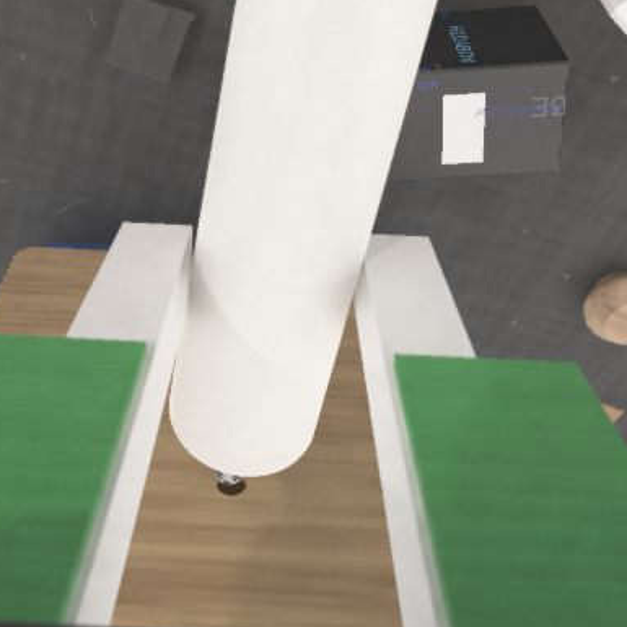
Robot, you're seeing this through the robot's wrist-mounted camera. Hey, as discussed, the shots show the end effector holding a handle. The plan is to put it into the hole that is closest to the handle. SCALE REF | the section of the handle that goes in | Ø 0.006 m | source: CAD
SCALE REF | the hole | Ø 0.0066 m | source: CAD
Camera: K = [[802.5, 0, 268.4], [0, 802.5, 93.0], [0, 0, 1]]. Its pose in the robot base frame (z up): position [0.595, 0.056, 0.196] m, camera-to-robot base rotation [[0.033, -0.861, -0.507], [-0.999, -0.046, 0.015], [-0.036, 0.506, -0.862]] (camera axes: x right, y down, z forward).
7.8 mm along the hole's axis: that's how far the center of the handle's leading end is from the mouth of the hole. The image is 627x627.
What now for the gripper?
Swing the handle's tail end 8° to the left, pivoting on its leading end. Shift the handle 0.1 cm to the right and 0.3 cm away from the viewer. Then guide it straight in.
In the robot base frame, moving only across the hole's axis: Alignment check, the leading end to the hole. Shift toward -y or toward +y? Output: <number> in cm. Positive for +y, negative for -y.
0.0
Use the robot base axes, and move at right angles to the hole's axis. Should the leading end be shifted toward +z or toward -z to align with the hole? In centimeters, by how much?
0.3 cm -z
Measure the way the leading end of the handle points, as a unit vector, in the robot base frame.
[-0.99, 0.13, 0.00]
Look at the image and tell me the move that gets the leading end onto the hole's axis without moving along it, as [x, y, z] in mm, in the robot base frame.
[0.0, -0.3, -3.2]
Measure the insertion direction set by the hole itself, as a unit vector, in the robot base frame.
[-1.00, 0.00, 0.00]
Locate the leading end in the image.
(229, 471)
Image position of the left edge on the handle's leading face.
(214, 470)
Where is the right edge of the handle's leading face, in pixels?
(243, 472)
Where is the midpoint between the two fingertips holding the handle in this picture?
(273, 261)
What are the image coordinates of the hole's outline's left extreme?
(215, 480)
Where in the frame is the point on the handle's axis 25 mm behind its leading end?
(247, 386)
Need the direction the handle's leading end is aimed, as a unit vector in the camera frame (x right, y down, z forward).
[-0.16, 0.85, 0.50]
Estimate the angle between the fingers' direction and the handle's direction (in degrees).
74
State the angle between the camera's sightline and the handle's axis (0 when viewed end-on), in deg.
35
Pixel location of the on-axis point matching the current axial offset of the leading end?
(231, 456)
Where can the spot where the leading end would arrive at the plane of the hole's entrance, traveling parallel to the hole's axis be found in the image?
(228, 495)
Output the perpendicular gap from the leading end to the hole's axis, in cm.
0.3
